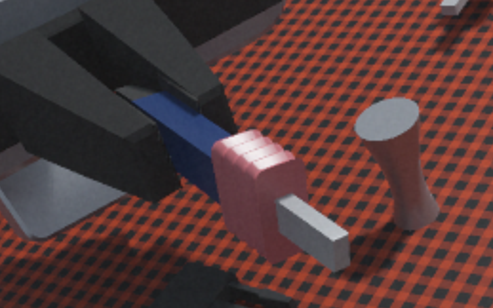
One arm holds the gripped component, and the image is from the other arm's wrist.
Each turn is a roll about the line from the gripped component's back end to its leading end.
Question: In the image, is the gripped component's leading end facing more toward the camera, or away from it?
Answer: Toward
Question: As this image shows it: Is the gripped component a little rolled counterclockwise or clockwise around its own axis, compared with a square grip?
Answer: Clockwise
